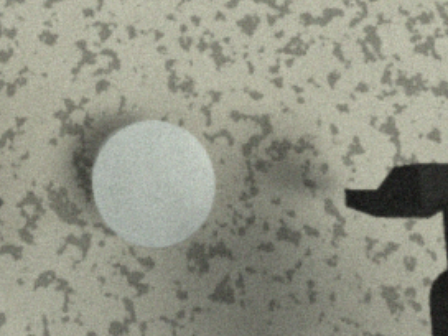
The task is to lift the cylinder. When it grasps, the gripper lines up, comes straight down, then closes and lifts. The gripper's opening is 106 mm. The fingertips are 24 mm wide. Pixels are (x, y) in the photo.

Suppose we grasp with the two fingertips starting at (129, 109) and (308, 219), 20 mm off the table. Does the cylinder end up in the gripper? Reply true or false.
false
